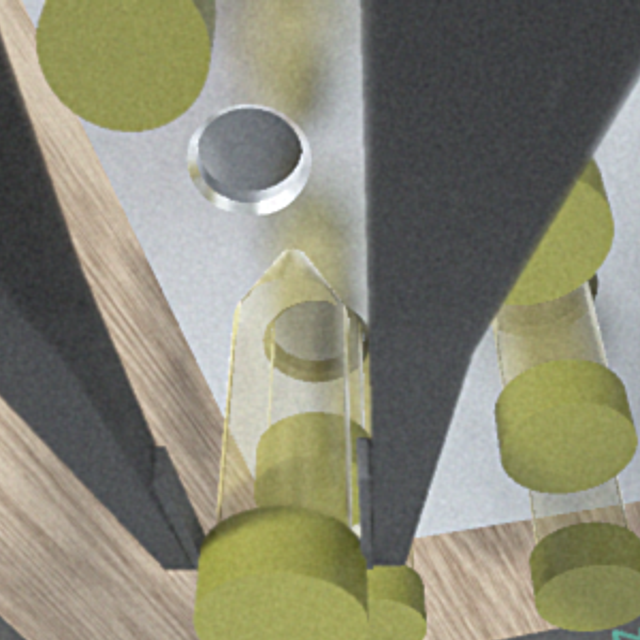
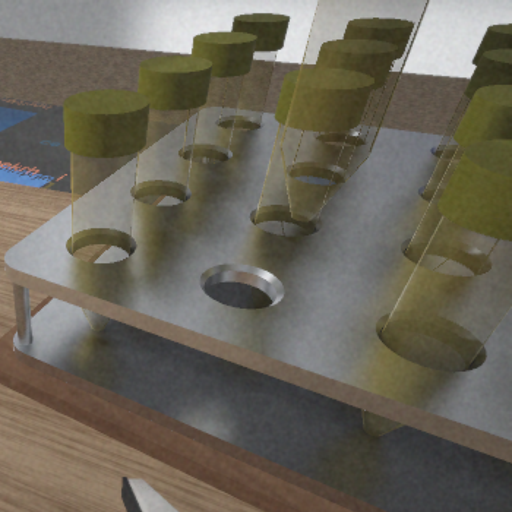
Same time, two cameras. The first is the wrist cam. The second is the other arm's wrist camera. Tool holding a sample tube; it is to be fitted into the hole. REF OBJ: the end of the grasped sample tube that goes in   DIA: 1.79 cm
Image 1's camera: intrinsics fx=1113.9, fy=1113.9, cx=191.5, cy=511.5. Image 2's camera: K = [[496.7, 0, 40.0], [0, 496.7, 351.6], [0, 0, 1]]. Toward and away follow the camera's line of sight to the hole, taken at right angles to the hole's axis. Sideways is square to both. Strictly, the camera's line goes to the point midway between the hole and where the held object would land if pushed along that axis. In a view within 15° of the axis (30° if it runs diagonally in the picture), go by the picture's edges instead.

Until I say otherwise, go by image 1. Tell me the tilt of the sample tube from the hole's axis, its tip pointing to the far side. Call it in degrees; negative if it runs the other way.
0.0
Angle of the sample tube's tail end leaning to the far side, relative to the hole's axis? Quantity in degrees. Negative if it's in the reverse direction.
0.0
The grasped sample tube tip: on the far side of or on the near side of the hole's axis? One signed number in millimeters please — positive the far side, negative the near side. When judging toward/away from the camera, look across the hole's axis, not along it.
5.8
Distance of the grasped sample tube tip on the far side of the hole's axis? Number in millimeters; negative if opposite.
5.8
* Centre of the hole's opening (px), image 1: (248, 161)
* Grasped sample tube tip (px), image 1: (292, 260)
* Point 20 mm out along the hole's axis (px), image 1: (243, 231)
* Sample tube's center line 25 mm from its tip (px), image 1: (289, 363)
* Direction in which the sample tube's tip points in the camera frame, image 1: [0.08, -0.76, 0.64]
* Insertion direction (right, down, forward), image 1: [0.08, -0.76, 0.64]
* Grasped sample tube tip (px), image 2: (301, 217)
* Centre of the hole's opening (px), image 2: (241, 285)
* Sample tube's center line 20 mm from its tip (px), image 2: (329, 130)
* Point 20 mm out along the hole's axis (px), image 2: (259, 215)
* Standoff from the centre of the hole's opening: 19.0 mm
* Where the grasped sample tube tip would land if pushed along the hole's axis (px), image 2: (279, 283)
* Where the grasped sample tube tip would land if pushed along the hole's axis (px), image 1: (294, 193)
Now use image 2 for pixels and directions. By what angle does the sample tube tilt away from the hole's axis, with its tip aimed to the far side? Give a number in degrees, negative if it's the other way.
0.0
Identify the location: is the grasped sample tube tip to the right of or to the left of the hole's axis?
Right
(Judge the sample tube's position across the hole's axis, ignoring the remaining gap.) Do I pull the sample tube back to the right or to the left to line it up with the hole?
left
